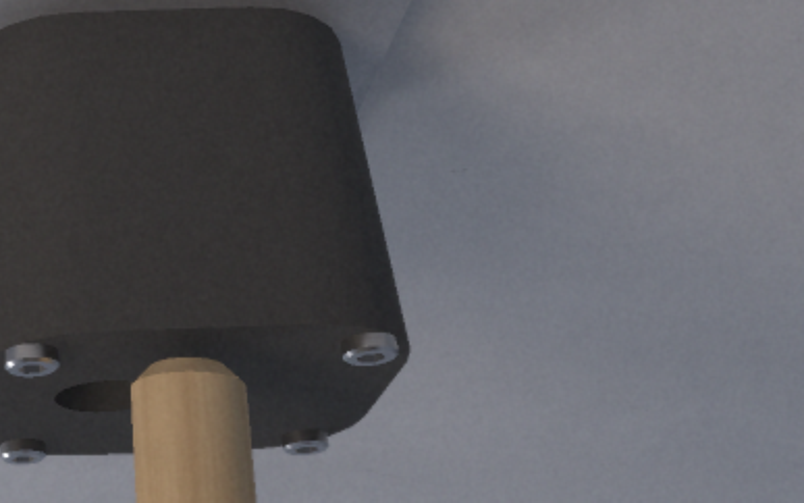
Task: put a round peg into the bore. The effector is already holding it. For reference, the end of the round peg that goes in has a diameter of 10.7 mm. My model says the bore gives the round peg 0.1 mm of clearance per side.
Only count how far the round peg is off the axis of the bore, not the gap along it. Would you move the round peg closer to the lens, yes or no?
No

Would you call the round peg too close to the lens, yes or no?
Yes

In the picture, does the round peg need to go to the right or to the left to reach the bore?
It needs to go to the left.

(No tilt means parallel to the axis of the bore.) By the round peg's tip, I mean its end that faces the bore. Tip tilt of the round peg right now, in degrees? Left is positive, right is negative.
-3°

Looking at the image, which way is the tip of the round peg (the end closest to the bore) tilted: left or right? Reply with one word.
right

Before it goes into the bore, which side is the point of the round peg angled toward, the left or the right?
It's angled toward the right.
